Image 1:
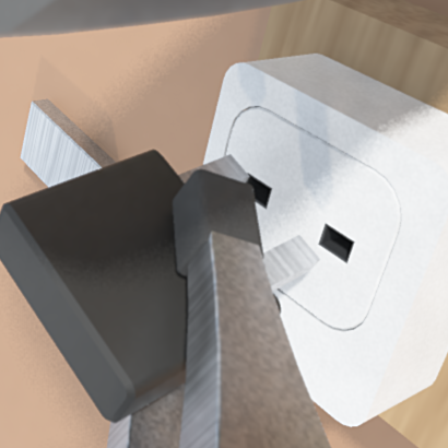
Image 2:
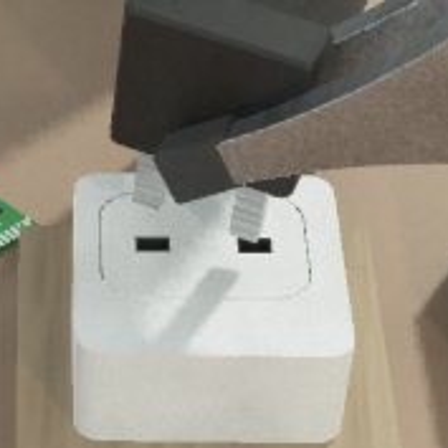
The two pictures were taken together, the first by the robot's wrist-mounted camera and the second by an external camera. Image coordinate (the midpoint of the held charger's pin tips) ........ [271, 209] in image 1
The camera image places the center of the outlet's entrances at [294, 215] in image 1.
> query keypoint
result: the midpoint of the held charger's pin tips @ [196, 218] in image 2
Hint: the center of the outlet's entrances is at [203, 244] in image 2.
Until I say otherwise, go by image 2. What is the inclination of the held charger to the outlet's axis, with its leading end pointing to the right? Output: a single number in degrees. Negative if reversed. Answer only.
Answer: -3

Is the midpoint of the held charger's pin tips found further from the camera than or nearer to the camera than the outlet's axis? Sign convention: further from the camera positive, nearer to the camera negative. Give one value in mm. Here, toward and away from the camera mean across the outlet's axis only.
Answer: 2

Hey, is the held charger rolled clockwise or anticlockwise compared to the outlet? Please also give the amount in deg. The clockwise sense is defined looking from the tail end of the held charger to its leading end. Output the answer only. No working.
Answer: 22 degrees clockwise

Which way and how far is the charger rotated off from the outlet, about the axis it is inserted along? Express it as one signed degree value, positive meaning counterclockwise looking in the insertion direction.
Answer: -22°

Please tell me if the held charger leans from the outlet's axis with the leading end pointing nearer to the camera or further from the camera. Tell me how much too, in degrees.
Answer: 7 degrees further

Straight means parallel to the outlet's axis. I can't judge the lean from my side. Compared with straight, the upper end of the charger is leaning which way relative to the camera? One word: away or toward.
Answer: toward

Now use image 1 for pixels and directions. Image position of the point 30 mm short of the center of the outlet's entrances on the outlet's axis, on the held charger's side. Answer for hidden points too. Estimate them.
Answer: [188, 247]

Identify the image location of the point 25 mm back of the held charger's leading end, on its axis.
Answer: [181, 251]

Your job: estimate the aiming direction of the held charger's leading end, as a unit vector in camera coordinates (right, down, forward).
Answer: [0.78, -0.28, 0.56]

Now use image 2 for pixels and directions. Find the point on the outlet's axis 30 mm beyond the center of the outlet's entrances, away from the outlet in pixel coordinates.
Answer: [213, 129]

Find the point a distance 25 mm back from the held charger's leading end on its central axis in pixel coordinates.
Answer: [211, 130]

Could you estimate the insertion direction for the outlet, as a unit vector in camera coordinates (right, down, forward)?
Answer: [-0.02, 0.67, 0.74]

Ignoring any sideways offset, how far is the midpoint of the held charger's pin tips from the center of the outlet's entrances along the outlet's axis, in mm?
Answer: 6 mm

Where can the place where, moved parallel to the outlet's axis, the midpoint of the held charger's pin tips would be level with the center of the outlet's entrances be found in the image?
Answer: [194, 239]

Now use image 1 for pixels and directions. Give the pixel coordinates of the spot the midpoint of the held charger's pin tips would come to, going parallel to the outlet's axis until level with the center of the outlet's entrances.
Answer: [290, 204]

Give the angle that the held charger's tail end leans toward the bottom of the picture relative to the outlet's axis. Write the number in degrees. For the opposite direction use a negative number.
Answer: 7

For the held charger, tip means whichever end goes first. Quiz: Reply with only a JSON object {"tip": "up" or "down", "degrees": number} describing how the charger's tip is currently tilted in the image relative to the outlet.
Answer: {"tip": "up", "degrees": 7}
